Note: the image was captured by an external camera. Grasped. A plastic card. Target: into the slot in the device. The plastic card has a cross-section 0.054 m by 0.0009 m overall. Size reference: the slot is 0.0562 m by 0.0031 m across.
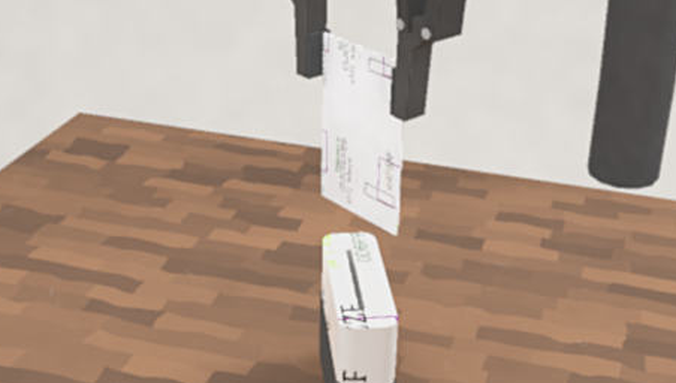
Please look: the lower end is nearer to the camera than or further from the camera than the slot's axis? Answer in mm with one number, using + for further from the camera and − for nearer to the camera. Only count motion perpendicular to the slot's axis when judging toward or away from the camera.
-0.2
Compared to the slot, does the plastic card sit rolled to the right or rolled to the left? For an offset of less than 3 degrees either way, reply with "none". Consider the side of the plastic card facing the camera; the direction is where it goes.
Right
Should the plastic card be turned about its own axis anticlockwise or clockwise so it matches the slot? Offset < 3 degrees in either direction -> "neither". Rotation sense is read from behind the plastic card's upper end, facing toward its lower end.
Clockwise
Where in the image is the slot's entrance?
(354,276)
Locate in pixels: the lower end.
(358,214)
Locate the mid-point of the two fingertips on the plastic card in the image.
(358,93)
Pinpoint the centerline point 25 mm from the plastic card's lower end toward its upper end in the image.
(359,168)
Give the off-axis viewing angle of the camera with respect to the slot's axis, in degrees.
58
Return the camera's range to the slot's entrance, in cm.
51.9 cm
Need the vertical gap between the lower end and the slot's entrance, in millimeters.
36.1
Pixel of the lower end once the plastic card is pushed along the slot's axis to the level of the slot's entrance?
(356,277)
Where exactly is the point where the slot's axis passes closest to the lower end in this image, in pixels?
(356,214)
